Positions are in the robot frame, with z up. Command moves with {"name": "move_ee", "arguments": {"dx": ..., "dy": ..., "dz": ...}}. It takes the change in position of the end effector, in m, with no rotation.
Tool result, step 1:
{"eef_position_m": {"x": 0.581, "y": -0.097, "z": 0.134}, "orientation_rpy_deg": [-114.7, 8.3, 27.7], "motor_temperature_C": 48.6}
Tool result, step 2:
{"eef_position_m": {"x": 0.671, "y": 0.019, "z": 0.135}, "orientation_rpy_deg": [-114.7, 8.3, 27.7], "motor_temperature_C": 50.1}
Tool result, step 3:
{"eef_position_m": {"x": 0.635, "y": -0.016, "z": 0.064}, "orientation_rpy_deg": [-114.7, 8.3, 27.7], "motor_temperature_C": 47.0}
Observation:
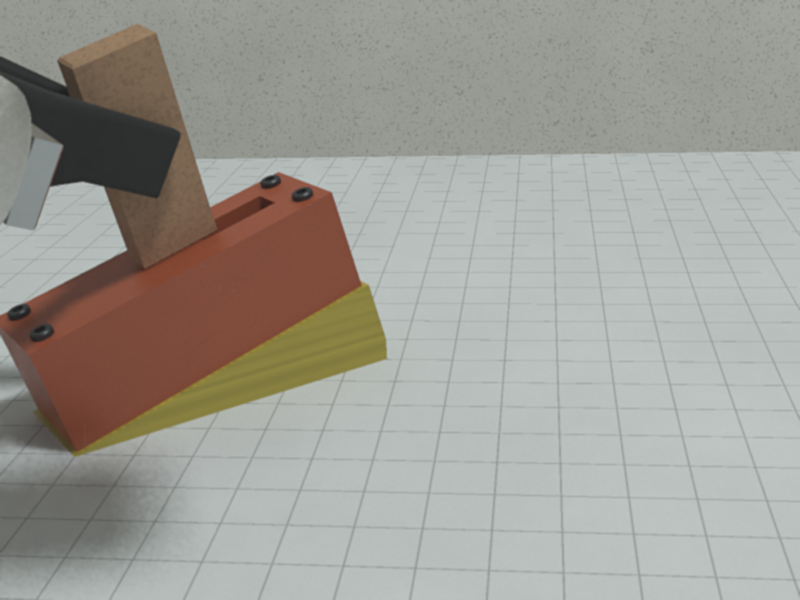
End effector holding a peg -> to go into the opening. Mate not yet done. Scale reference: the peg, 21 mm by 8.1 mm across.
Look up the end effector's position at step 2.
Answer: {"x": 0.671, "y": 0.019, "z": 0.135}
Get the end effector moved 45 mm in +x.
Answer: {"name": "move_ee", "arguments": {"dx": 0.045, "dy": 0.000, "dz": 0.000}}
